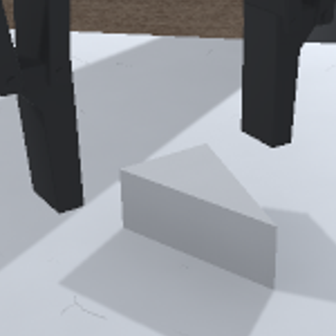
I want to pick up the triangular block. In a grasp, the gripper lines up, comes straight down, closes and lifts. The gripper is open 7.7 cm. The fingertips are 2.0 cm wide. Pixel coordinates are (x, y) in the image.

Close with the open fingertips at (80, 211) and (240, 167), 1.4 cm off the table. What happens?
It's held firmly, and lifts cleanly.
